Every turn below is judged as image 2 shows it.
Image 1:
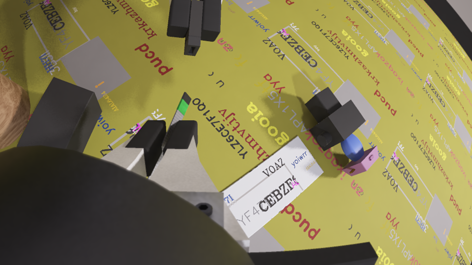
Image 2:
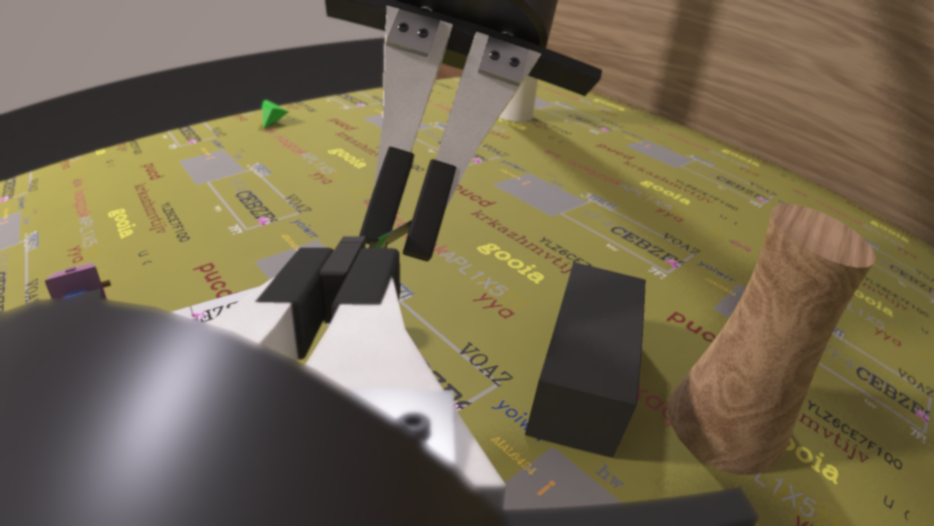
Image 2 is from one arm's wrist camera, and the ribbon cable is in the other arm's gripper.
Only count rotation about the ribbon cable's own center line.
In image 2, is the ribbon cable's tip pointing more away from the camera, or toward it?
toward
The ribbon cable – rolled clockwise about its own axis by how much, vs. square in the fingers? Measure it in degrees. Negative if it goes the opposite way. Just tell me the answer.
+16
